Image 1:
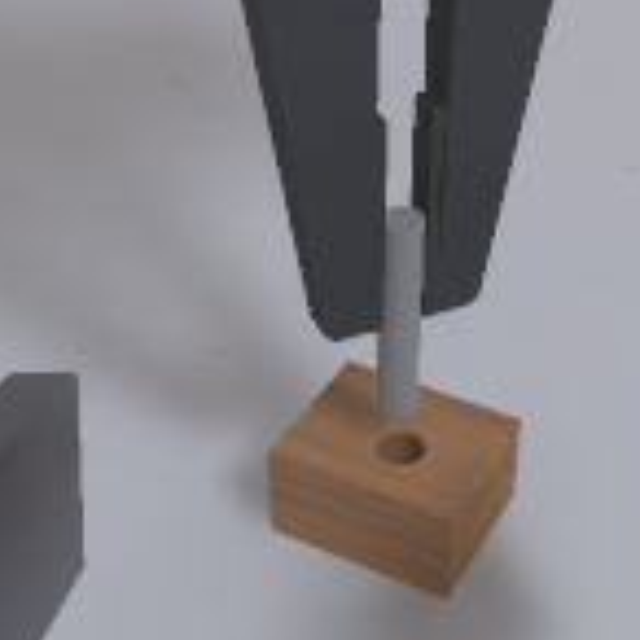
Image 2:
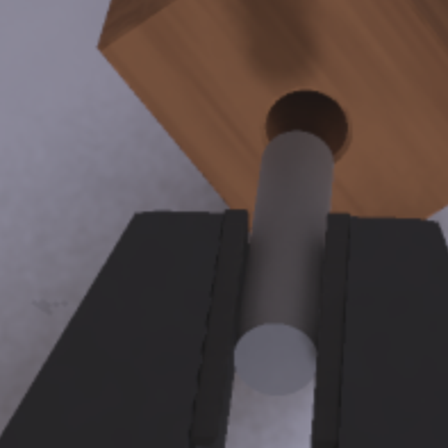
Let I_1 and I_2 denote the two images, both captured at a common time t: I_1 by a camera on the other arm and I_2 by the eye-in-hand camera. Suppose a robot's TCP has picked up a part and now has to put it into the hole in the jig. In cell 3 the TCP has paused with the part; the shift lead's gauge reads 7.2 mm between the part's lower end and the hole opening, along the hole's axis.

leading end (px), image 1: (396, 402)
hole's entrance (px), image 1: (399, 445)
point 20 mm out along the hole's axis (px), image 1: (403, 326)
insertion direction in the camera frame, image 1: [-0.03, 0.81, 0.59]
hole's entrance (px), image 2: (306, 129)
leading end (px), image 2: (297, 163)
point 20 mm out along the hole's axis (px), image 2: (294, 251)
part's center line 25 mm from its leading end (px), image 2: (278, 332)
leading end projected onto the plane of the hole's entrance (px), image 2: (301, 122)
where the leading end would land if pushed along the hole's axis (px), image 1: (395, 443)
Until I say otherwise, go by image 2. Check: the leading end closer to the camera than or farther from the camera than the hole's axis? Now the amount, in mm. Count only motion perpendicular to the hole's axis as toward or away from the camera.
closer, 0.6 mm
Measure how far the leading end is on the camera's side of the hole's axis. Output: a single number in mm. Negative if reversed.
0.6
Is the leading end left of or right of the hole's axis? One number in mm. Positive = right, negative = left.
-0.4
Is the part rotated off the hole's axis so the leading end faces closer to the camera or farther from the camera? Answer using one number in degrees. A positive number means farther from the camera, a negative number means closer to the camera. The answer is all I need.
0
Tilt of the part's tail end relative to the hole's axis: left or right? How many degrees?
0°
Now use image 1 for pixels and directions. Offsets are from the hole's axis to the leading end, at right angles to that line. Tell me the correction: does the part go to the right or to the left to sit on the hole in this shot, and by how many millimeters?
To the right, 0.6 millimeters
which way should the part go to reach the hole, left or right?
right
